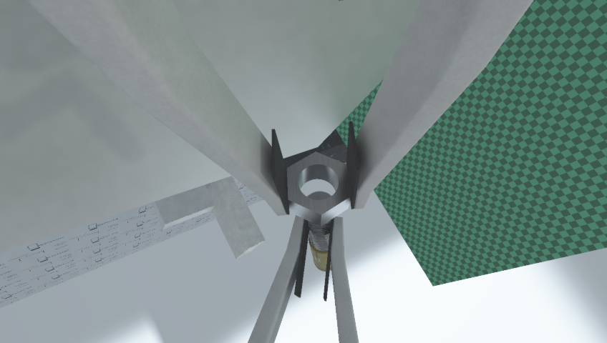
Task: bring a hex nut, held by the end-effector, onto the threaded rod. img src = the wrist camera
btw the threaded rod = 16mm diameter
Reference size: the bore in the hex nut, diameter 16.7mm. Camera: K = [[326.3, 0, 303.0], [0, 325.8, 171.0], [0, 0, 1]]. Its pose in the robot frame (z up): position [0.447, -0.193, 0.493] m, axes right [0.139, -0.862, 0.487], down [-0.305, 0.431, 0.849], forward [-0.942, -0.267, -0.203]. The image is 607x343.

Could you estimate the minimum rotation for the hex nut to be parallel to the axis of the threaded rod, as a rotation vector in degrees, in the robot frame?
[1, 0, 5]

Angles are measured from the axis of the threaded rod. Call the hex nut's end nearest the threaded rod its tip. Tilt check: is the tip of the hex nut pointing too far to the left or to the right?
left

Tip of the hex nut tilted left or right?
Left

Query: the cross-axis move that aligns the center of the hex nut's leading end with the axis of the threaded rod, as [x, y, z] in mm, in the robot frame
[0.5, 0.8, 2.4]

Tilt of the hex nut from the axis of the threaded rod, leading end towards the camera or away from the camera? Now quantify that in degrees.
Towards, 2°

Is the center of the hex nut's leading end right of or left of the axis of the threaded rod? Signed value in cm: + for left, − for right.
0.0

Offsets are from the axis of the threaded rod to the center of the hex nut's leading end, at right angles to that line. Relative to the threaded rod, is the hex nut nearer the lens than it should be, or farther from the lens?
Farther

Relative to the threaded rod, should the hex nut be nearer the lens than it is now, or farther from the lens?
Nearer
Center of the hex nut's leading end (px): [317, 195]
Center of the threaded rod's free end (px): [319, 205]
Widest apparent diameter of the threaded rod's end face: 31 px
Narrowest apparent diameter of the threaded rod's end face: 29 px
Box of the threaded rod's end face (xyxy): [303, 191, 335, 220]
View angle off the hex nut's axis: 25°
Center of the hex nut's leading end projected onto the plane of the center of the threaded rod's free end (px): [318, 200]
